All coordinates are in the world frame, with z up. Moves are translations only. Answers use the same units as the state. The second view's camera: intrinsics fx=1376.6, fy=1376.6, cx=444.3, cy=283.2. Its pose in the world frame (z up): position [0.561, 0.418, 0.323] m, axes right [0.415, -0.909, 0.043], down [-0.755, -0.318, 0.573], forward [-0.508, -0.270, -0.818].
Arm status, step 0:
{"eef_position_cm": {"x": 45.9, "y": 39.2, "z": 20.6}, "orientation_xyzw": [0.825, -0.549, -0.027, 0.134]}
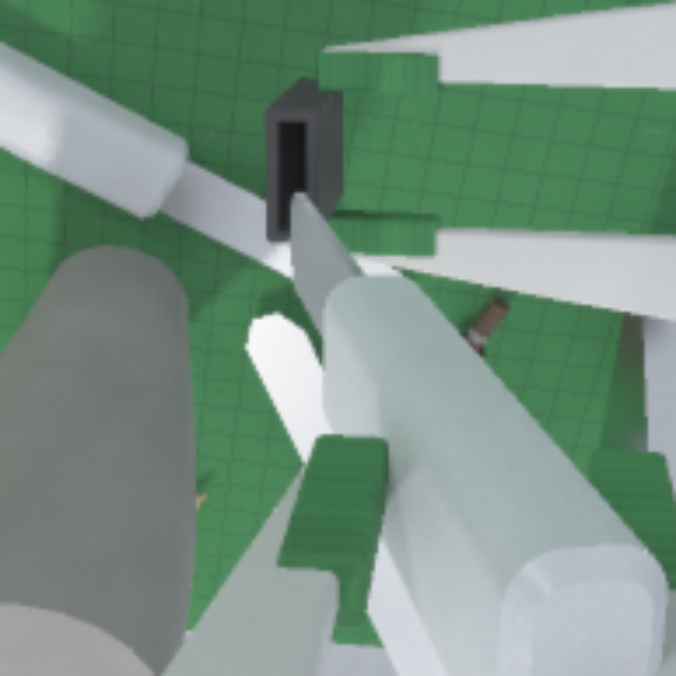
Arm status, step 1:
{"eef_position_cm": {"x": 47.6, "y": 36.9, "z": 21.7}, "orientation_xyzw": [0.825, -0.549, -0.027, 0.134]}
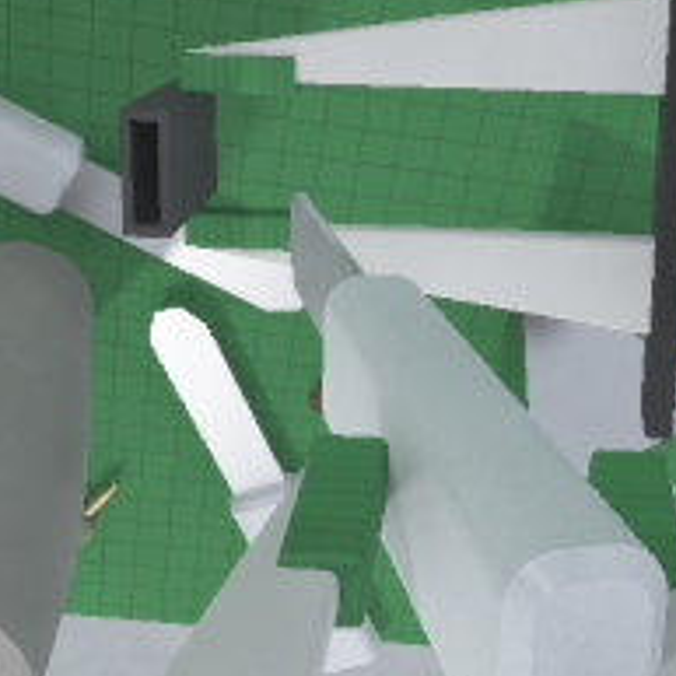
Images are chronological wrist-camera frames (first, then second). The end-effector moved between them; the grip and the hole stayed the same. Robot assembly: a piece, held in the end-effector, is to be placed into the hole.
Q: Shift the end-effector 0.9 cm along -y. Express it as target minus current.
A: {"x": 0.0, "y": -0.9, "z": 0.0}
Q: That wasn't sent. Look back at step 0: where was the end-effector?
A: {"x": 45.9, "y": 39.2, "z": 20.6}
